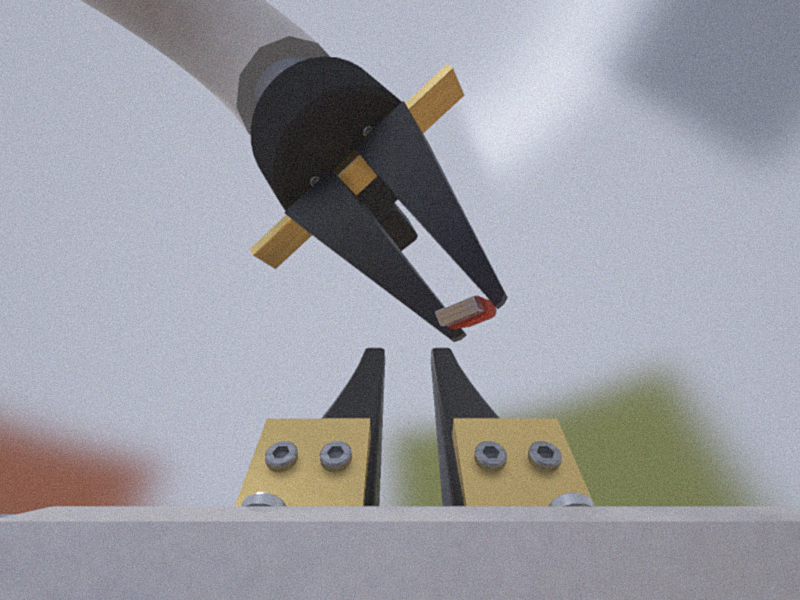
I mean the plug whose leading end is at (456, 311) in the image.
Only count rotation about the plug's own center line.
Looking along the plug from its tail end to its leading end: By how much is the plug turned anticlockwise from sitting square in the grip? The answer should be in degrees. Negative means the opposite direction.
18
